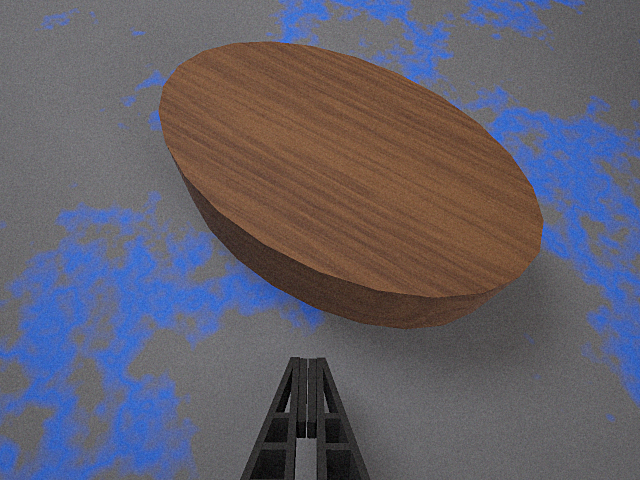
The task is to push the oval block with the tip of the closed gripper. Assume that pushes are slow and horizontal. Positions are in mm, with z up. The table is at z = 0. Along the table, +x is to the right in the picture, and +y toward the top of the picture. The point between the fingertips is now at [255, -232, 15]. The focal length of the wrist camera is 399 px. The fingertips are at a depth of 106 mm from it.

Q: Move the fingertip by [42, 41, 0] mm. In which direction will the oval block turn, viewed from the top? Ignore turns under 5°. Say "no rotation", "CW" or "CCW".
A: CCW

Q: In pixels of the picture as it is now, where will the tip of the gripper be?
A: [443, 231]

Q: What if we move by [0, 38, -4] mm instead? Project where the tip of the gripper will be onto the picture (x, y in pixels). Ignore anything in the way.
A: [309, 243]
